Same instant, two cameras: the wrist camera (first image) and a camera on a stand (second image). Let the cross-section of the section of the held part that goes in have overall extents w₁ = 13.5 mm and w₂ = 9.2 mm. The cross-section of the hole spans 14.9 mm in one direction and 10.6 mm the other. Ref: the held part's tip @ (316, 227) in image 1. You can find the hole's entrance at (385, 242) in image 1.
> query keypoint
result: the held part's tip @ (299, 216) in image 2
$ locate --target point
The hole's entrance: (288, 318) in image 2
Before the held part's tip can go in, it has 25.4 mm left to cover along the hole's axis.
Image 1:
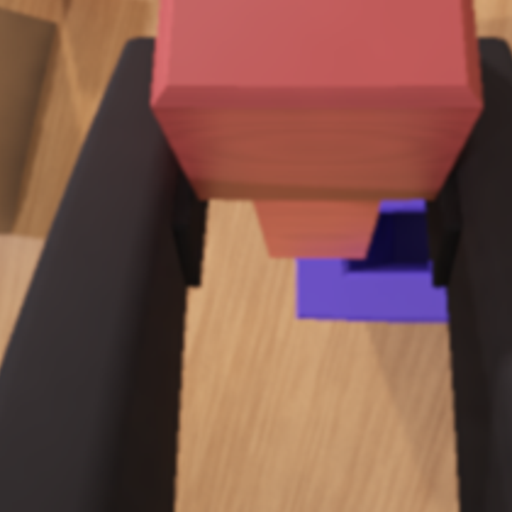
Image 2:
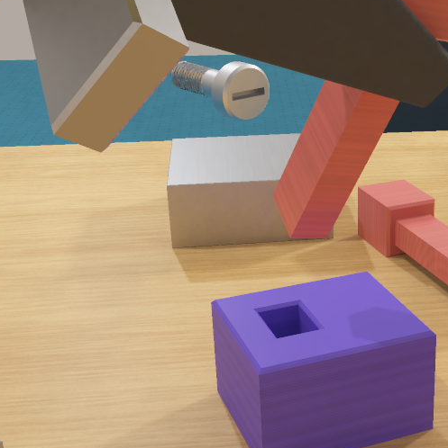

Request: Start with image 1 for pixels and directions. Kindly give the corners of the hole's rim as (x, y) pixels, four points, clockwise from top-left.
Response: (344, 212), (425, 210), (427, 272), (346, 272)
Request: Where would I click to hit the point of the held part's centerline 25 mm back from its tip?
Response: (316, 185)
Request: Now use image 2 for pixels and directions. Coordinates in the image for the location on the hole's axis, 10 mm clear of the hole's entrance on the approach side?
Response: (286, 280)
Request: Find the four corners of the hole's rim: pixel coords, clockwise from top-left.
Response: (257, 309), (298, 301), (320, 327), (277, 336)
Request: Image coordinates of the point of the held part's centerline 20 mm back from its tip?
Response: (331, 152)
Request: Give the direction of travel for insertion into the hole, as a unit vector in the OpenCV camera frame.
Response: [0.00, 0.92, 0.39]
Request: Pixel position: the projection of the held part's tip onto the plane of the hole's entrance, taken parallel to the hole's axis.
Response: (302, 315)
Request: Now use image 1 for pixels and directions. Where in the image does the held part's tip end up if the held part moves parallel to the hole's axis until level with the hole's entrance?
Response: (384, 221)
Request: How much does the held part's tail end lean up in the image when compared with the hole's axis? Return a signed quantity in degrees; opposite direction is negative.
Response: 11
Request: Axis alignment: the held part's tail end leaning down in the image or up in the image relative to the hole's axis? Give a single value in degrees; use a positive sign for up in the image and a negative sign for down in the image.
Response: 11
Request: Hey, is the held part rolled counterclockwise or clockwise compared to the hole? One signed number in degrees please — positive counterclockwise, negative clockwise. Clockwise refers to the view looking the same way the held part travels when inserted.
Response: 2
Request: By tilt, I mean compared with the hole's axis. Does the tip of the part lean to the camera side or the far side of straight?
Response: It leans to the far side, by 28°.
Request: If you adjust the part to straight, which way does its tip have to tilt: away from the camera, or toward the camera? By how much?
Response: Toward the camera, 28 degrees
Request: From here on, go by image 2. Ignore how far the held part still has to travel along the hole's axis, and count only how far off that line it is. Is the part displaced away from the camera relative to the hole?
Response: Yes
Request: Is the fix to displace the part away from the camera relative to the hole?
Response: No
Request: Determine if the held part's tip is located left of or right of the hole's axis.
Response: right
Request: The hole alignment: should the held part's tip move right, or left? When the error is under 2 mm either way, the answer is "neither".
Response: left
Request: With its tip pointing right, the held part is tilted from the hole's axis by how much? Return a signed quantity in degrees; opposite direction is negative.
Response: -21
